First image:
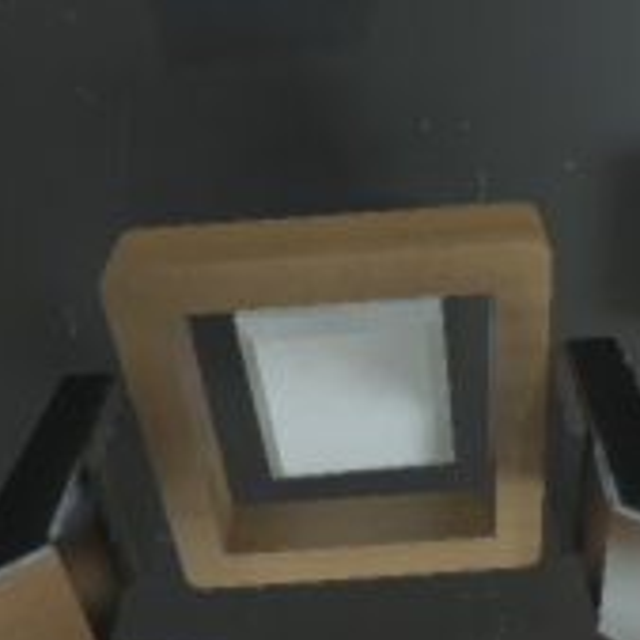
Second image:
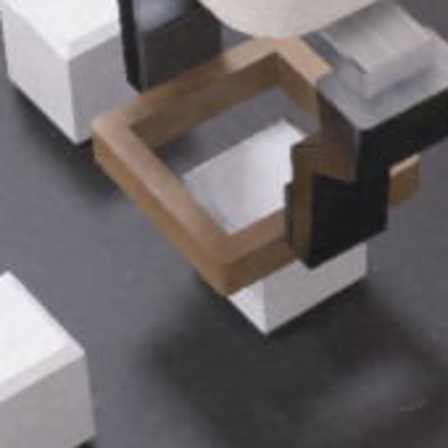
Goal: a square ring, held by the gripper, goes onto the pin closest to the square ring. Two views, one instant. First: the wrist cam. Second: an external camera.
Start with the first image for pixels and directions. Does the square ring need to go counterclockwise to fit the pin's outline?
Yes
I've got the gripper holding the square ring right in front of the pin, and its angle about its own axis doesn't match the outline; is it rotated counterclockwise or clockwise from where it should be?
It's rotated 2° clockwise from where it should be.
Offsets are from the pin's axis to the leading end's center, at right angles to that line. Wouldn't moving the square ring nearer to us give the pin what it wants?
No
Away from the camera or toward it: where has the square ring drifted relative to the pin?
Toward it
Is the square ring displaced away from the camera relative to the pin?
No
